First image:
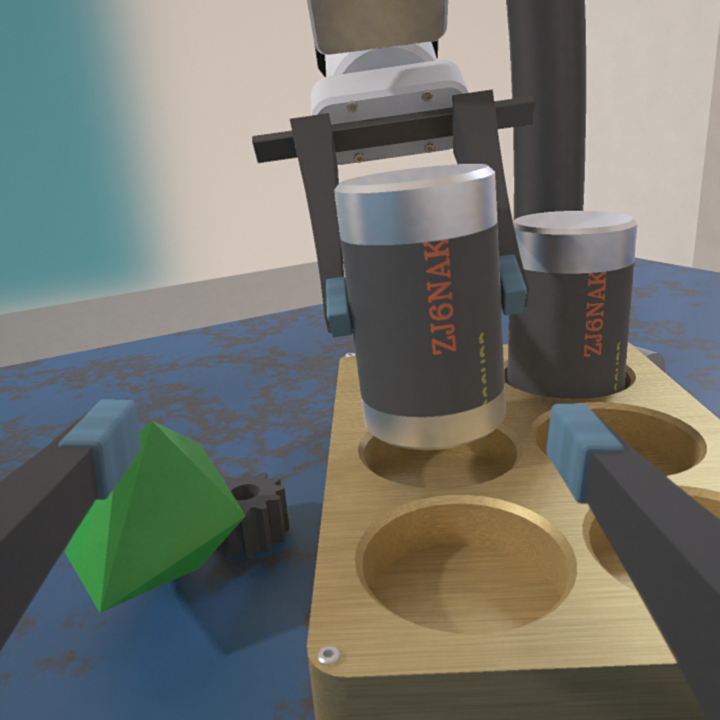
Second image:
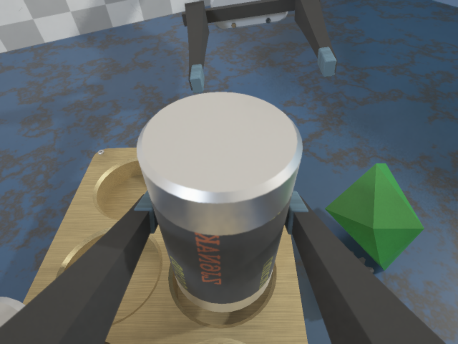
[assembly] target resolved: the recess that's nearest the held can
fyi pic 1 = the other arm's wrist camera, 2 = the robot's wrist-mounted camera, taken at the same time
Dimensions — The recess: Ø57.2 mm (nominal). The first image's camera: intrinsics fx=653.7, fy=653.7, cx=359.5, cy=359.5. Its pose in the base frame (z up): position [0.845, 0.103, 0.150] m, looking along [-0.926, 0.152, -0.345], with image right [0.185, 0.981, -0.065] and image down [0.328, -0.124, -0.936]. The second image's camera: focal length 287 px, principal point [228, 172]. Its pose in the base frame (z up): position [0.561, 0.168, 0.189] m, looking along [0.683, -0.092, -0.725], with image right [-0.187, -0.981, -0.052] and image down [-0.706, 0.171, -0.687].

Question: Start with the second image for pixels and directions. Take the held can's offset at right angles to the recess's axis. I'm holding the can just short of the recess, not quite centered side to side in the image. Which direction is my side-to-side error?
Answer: Rightward.
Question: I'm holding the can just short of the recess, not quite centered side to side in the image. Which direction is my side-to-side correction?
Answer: Leftward.
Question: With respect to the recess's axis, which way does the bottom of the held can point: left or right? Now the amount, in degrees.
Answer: 3 degrees left
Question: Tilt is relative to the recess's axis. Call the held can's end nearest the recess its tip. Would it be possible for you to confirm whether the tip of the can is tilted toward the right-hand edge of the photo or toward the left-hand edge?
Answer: It is tilted toward the left-hand edge.
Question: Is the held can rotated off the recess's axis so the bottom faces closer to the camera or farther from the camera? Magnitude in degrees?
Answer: 1 degree farther
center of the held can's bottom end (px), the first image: [434, 418]
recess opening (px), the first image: [439, 445]
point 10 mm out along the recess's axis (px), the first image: [438, 421]
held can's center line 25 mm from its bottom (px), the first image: [428, 355]
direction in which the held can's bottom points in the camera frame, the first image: [0.12, 0.93, 0.34]
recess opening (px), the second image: [222, 269]
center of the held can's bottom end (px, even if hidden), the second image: [223, 262]
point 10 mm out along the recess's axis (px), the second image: [220, 260]
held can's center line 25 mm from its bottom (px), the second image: [222, 237]
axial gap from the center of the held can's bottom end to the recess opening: 11 mm
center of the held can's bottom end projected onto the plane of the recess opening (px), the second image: [224, 270]
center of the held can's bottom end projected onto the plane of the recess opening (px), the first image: [435, 444]
